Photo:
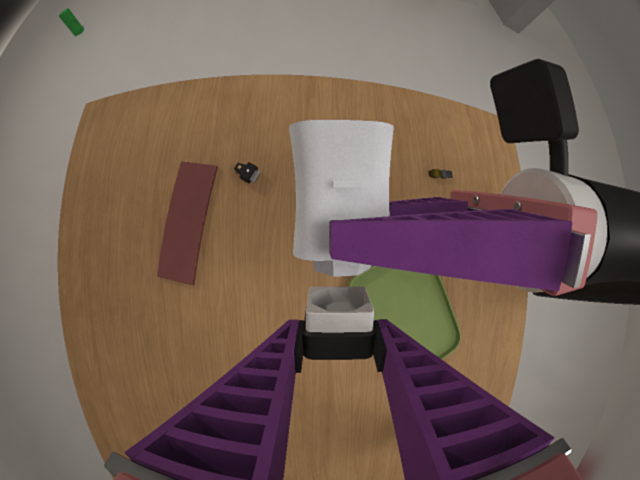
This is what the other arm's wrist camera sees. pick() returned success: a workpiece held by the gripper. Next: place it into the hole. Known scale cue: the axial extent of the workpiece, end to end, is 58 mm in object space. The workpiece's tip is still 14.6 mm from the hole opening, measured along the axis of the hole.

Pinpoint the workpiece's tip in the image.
x=341, y=266
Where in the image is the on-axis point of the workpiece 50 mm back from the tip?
x=340, y=148
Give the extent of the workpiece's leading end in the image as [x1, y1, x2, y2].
[314, 258, 368, 276]
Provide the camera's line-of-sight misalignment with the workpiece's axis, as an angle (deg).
70°
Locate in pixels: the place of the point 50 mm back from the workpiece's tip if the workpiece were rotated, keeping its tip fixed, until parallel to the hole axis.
x=343, y=148
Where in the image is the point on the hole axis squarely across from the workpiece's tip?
x=339, y=267
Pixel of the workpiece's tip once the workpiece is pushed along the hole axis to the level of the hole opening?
x=340, y=296
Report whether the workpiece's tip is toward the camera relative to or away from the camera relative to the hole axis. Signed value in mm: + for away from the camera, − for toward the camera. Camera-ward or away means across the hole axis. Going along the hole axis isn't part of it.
2
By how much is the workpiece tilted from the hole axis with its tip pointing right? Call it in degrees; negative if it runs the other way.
1
